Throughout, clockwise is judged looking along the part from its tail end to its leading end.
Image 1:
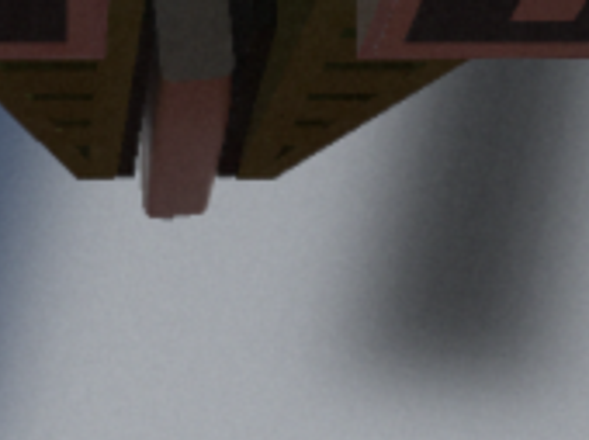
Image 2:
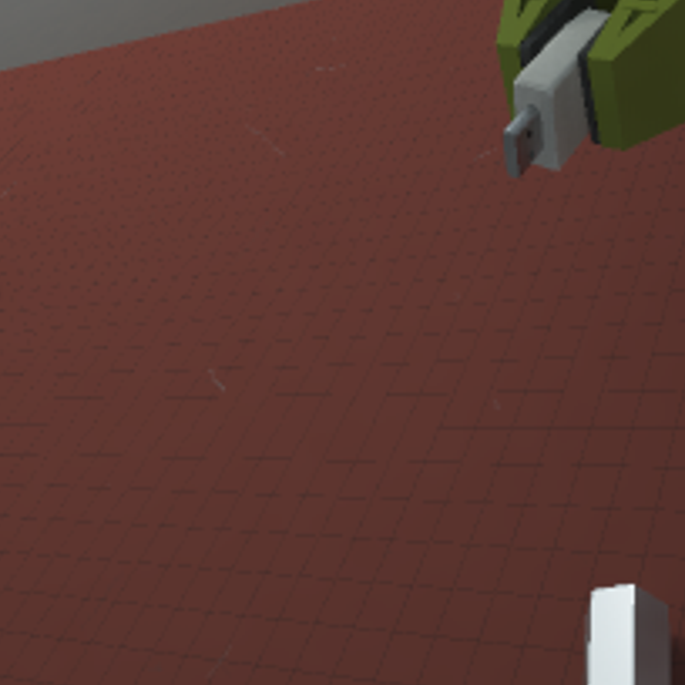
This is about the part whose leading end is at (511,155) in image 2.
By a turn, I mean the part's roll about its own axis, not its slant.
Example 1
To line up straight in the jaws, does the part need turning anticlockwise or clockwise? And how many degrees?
5° clockwise
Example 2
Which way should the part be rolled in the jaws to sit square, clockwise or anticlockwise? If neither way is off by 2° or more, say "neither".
Clockwise
